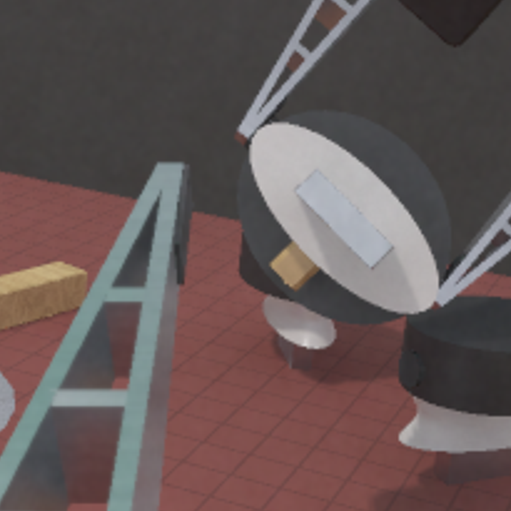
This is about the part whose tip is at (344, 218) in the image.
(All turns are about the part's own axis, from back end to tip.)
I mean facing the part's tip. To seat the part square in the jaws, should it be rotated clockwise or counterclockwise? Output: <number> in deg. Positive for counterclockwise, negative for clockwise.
5
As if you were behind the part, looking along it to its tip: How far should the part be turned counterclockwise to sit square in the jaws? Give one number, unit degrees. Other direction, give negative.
-5
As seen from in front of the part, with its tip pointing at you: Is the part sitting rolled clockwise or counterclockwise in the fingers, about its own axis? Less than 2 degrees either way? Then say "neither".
Clockwise
